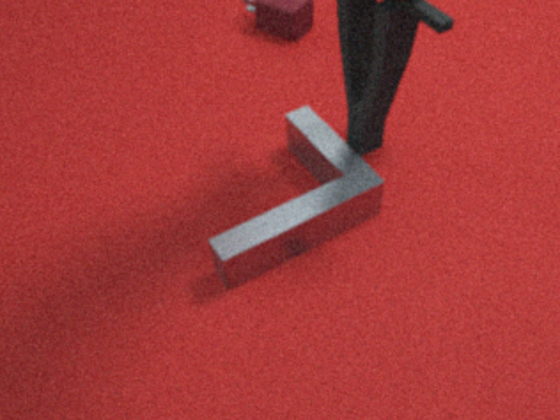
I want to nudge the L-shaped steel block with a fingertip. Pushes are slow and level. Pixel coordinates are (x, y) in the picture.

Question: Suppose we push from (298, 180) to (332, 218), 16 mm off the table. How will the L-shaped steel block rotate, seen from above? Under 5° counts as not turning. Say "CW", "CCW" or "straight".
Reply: straight
